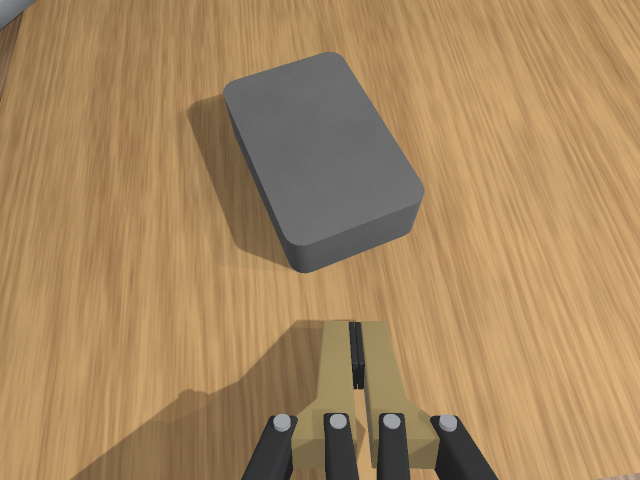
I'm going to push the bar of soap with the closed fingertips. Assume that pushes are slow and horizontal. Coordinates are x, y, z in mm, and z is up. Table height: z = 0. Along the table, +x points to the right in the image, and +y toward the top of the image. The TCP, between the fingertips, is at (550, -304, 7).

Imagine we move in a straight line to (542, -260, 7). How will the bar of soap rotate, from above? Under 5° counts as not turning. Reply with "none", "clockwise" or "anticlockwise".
none
